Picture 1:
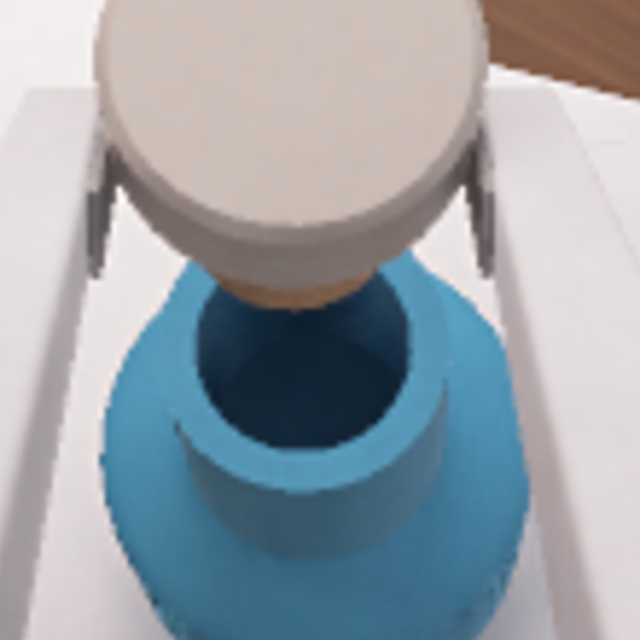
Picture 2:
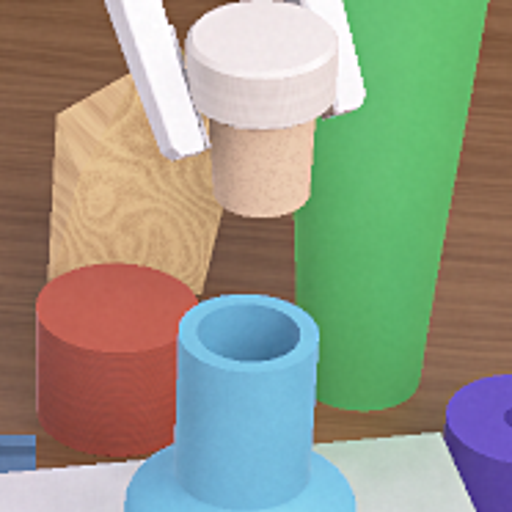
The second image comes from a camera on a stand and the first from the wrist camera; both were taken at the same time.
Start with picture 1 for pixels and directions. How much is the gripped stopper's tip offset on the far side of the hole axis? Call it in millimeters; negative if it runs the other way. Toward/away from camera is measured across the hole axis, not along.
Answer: 2.6
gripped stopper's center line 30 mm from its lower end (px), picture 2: [262, 46]
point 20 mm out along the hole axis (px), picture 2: [253, 242]
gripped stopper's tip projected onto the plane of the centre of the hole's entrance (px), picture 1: [305, 317]
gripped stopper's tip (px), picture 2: [261, 191]

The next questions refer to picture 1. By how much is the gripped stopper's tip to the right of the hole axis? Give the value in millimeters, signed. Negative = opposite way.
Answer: 0.6

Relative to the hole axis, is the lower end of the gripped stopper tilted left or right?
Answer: left

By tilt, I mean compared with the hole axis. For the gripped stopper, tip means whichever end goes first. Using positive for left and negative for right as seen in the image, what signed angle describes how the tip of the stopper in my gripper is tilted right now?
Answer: 2°
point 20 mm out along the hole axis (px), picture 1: [294, 281]
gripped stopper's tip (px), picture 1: [290, 203]
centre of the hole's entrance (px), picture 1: [302, 345]
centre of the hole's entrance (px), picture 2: [248, 332]
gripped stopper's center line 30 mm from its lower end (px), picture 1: [290, 63]
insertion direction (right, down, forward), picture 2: [-0.05, 0.77, 0.63]
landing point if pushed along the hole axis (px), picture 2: [254, 340]

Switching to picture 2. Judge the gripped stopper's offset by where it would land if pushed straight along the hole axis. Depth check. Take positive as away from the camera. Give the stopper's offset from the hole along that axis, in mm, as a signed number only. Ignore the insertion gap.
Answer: -2.4
